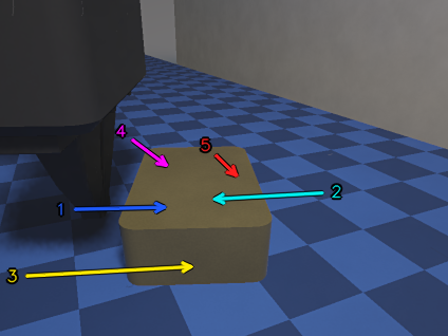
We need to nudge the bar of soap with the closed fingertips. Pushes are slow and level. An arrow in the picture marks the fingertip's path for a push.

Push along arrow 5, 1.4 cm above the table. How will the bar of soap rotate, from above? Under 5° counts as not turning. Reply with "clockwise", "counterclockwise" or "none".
clockwise
